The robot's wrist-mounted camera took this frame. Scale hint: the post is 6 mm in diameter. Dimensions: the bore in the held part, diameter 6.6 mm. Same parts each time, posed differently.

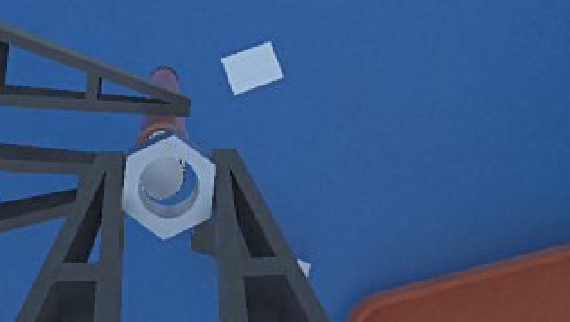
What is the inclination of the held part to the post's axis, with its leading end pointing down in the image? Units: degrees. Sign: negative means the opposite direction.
0
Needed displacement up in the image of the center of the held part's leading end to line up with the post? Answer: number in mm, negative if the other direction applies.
-1.4

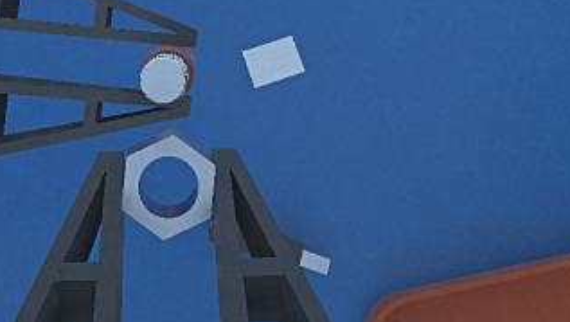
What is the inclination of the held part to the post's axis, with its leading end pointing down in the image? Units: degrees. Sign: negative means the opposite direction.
-2
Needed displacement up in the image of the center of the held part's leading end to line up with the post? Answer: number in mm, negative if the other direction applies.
10.4

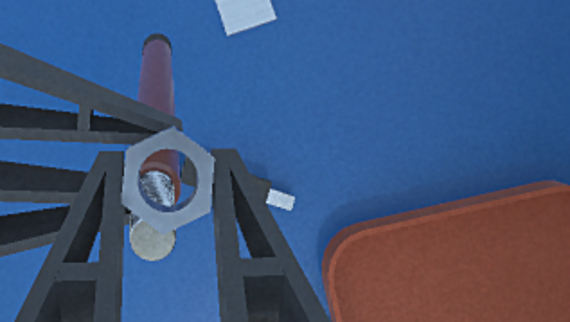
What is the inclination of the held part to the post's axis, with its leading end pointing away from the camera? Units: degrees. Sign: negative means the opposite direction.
15
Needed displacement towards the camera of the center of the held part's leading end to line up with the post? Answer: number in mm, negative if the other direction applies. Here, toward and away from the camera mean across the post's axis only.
-10.4

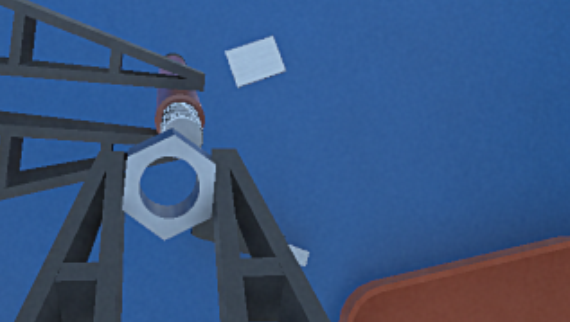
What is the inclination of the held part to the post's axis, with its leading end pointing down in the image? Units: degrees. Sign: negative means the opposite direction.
0
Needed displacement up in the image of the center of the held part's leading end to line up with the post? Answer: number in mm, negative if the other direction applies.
1.7

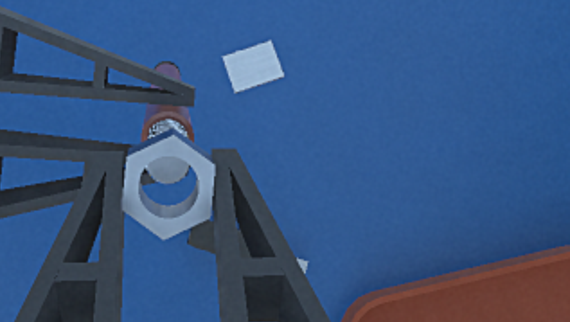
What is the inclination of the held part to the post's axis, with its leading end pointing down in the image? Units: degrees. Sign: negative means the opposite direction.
0
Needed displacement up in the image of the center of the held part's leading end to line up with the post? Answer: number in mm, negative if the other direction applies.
0.0

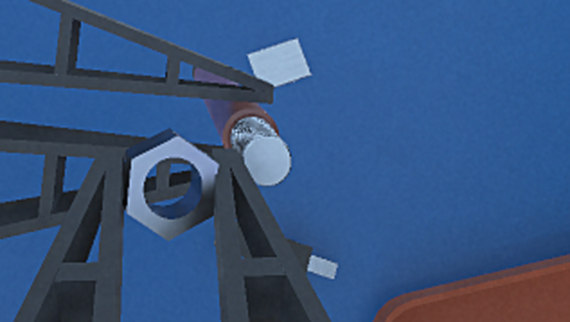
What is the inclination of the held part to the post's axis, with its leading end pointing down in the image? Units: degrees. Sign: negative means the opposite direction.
-1
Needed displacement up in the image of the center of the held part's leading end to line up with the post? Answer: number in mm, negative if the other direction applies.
1.4

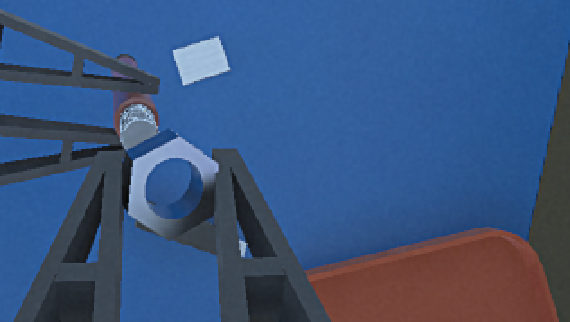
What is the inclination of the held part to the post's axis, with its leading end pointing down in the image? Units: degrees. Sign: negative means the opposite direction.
-1
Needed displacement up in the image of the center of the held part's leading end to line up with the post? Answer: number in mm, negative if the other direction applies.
-0.6

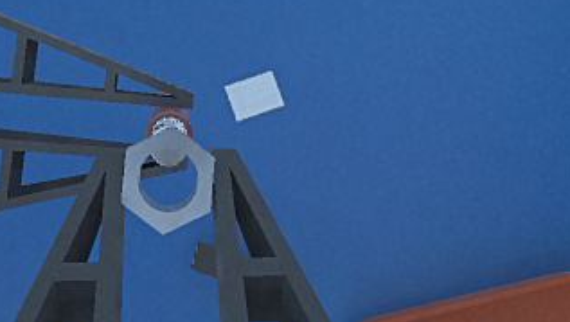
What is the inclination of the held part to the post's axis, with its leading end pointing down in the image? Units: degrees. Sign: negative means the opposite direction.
4
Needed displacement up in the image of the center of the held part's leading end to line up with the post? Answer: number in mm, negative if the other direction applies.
0.1
